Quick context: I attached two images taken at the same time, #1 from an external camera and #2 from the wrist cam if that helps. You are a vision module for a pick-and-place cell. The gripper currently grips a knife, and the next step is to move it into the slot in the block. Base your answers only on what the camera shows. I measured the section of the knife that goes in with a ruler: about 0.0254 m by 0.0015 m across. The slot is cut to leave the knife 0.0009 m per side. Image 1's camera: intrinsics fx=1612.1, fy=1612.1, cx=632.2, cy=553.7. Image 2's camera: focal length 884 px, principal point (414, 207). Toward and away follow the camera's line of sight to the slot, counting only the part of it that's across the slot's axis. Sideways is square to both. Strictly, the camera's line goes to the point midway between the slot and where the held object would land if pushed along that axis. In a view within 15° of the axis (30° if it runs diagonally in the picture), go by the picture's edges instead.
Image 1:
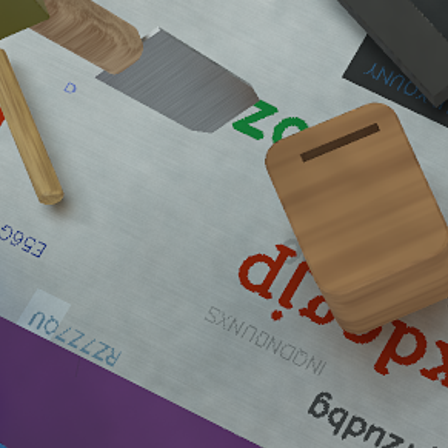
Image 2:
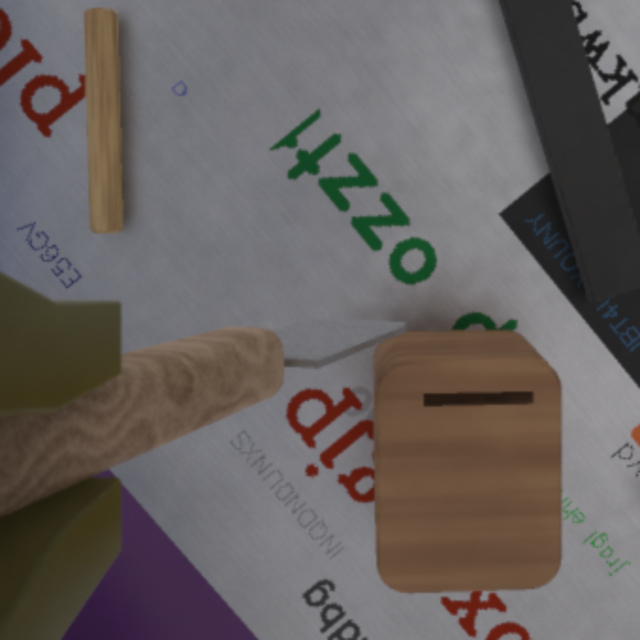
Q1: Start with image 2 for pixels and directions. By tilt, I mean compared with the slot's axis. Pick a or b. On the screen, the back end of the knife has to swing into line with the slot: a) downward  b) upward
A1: a
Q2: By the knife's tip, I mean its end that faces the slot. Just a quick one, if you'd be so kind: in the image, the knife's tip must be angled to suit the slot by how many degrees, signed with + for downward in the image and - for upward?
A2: -3°
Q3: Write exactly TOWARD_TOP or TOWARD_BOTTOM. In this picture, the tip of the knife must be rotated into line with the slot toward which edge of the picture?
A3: TOWARD_TOP
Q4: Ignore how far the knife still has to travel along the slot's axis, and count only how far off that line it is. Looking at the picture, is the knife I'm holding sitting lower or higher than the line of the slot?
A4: higher
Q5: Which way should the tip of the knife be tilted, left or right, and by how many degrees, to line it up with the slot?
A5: Left, 21 degrees
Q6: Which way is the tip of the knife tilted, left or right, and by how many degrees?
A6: Right, 21 degrees
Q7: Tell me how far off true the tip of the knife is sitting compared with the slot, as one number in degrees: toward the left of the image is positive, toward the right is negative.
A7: -21°
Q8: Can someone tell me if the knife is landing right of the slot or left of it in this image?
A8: It's landing left of it.
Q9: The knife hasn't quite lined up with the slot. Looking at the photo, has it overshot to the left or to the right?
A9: It has overshot to the left.
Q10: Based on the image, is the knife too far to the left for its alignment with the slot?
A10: Yes
